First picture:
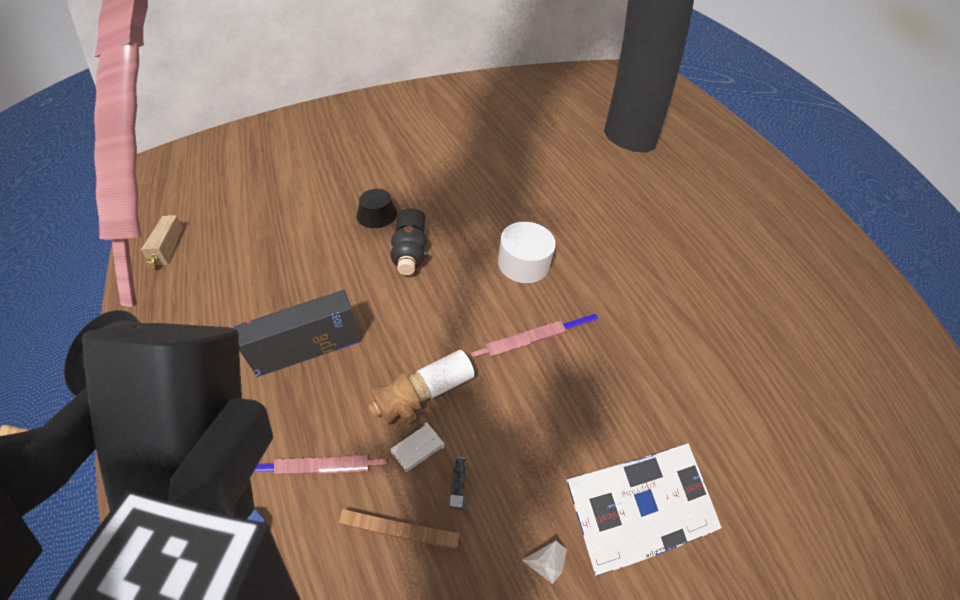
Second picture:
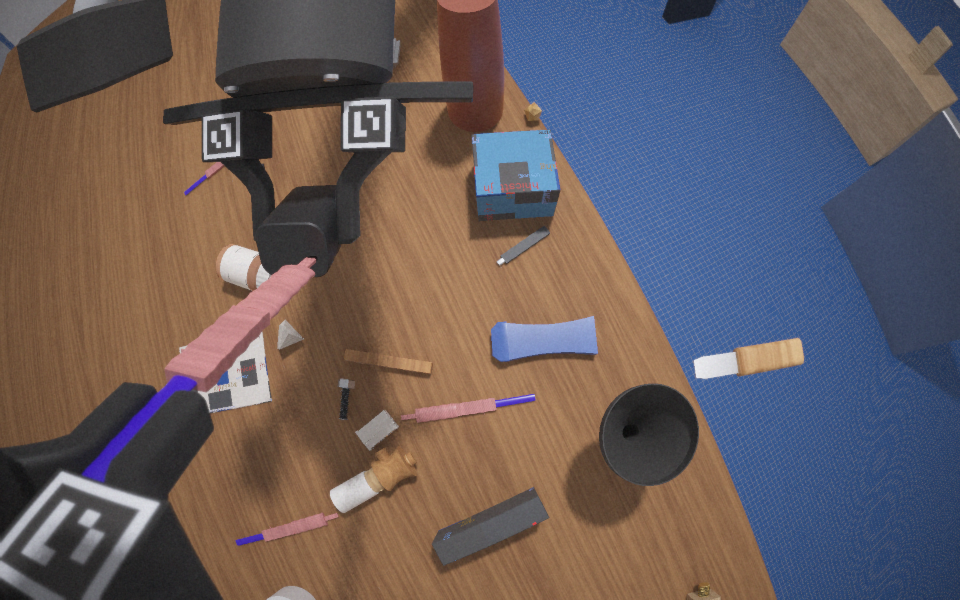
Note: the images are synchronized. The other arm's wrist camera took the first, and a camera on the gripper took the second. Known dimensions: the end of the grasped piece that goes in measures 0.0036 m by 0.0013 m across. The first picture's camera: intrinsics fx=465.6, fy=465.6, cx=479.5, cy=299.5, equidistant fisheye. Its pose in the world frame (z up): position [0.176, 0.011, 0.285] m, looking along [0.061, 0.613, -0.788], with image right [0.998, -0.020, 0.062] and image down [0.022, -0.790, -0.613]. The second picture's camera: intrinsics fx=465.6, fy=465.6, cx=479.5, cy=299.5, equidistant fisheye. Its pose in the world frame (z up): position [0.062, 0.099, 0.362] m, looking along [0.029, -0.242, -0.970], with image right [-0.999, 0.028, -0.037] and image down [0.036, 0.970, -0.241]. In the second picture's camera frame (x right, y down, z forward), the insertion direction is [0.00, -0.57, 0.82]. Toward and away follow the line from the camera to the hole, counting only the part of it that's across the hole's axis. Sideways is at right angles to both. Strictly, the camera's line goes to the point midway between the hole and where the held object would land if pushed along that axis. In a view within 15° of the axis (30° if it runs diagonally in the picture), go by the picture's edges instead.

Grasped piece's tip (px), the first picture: [128, 305]
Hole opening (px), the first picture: [141, 327]
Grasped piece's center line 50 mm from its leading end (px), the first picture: [122, 15]
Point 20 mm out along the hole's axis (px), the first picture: [142, 212]
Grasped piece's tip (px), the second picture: [310, 260]
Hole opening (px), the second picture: [311, 258]
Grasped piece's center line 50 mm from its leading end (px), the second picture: [239, 326]
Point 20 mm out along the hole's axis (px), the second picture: [291, 292]
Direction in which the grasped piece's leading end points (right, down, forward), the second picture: [0.00, -0.37, 0.93]
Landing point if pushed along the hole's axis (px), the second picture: [314, 253]
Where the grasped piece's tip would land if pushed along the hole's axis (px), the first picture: [129, 327]
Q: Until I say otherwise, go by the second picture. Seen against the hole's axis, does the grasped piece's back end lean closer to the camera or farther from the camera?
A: Closer
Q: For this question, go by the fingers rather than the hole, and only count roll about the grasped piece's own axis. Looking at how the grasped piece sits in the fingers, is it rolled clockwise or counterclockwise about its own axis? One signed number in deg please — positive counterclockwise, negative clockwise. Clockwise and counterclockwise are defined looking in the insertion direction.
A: -6
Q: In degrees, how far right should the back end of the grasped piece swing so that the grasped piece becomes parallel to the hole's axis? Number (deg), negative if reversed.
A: 8
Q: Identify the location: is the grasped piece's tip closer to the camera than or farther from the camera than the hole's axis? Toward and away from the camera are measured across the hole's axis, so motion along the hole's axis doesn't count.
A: Closer
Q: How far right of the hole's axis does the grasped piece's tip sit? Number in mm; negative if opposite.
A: 0.0
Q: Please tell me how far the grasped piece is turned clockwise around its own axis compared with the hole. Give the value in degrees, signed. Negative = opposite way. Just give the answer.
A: 7
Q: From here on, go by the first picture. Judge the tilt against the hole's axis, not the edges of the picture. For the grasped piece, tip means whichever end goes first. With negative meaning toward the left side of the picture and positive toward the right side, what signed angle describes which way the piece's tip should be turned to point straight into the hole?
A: -9°
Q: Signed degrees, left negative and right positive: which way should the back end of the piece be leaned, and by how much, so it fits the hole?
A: +9°
